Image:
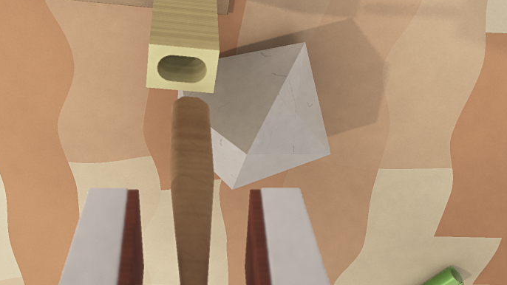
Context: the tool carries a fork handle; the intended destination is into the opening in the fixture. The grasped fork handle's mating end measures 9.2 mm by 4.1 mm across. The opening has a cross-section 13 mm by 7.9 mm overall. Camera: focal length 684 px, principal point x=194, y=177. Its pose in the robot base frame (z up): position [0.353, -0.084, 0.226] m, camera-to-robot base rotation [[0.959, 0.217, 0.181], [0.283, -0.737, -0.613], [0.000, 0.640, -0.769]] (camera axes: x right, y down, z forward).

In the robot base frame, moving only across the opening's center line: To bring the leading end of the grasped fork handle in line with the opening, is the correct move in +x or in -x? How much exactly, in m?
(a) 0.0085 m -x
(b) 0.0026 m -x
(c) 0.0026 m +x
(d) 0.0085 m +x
b
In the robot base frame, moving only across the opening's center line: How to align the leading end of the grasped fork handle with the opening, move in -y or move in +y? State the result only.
+y
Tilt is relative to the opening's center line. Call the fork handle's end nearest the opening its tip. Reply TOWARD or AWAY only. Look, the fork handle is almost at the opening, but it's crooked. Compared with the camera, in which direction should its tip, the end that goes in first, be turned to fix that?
TOWARD
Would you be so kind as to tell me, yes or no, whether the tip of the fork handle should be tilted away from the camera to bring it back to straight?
No
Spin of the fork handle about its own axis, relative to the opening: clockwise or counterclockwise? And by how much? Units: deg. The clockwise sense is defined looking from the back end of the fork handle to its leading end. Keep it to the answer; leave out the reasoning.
0°
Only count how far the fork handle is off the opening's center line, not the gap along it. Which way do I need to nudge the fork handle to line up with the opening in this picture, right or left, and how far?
Left, 2.3 mm
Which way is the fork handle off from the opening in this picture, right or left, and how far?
Right, 2.3 mm
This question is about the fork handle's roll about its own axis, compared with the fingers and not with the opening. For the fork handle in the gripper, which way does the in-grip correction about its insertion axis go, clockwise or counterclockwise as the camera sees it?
counterclockwise
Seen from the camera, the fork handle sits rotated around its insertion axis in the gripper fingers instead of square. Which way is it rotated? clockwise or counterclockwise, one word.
clockwise
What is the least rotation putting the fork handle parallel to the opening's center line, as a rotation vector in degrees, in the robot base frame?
[9, 2, 0]
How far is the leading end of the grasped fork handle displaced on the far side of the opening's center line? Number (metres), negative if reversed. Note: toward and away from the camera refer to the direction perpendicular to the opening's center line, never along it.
+0.0015
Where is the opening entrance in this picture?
x=182, y=69
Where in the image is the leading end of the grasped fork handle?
x=190, y=101
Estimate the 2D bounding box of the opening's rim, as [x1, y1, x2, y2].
[157, 55, 206, 82]
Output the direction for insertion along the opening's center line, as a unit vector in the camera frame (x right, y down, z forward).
[0.00, -0.64, 0.77]
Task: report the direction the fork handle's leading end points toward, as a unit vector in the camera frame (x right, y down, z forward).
[-0.01, -0.51, 0.86]
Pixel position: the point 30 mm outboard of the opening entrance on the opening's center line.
x=180, y=137
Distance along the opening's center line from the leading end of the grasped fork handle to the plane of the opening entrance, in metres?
0.0127 m
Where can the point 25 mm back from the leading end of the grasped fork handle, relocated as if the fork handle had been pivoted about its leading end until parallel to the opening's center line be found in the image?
x=189, y=163
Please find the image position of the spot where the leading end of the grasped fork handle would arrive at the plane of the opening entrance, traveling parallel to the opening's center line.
x=190, y=74
